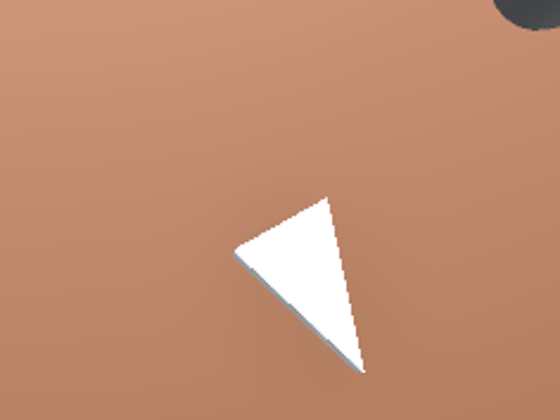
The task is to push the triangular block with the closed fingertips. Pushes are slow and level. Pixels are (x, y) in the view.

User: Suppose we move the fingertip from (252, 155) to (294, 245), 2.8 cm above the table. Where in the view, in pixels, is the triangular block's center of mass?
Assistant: (305, 275)

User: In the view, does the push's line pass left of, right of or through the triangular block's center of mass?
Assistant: Through it

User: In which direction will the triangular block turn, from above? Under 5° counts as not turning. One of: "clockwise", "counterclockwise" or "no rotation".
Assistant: no rotation
